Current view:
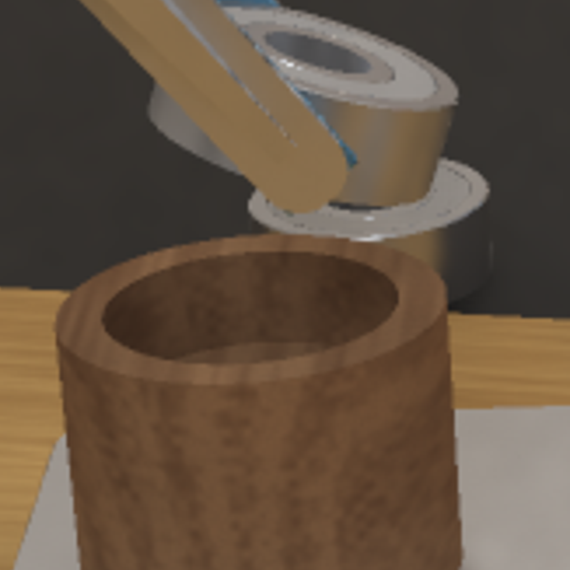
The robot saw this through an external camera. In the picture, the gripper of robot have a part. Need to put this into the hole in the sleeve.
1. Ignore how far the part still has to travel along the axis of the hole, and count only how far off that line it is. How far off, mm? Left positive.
-6.4 mm
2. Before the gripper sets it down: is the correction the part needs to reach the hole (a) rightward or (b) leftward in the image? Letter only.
b
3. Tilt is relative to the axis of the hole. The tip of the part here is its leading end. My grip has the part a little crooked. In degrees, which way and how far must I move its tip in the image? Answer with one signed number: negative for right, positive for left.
-20°
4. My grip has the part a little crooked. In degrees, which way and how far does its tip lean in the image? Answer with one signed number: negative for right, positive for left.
20°
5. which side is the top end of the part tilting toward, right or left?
right
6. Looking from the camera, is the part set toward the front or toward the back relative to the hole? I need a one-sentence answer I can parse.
It is set toward the back.
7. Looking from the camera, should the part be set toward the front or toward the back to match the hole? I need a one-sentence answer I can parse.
It should be set toward the front.
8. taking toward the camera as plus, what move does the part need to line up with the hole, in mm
+6.3 mm
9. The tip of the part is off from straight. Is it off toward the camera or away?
toward
